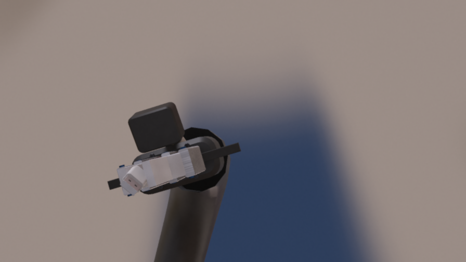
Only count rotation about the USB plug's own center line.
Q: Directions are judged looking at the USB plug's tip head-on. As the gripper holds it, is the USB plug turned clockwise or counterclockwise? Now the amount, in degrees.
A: 31° counterclockwise
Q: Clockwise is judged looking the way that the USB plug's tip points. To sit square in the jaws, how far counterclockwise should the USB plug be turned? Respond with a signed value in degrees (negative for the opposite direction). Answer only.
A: +31
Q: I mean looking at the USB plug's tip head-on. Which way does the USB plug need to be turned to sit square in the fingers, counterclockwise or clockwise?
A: Clockwise
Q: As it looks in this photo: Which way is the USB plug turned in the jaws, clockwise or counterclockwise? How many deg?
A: 31° counterclockwise
